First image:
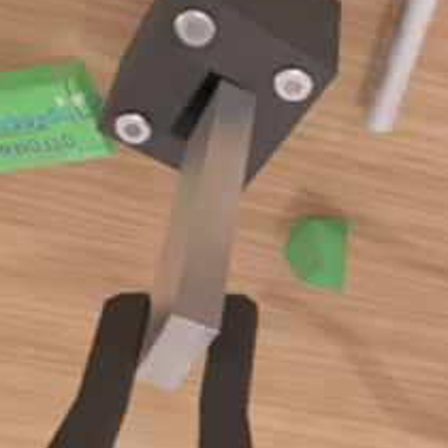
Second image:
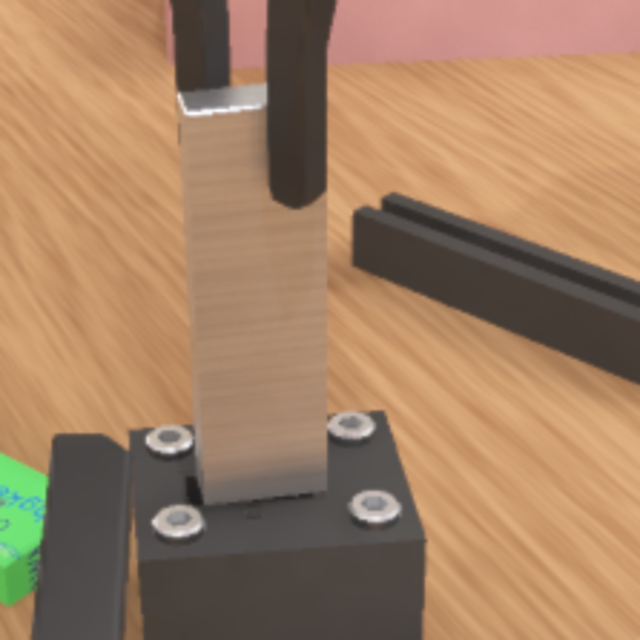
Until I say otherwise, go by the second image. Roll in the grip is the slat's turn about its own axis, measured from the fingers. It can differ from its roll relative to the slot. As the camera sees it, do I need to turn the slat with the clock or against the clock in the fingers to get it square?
against
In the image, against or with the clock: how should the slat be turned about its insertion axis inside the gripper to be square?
against the clock
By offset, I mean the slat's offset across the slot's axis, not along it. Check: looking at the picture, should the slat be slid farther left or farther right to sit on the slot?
Farther left
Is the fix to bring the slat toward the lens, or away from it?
Away from the lens, 2.3 mm.
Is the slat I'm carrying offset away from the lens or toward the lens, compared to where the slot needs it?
It's offset toward the lens.
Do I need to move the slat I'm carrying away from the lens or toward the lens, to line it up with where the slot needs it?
I need to move it away from the lens.
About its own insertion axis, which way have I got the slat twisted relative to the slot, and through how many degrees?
Counterclockwise, through 5 degrees.
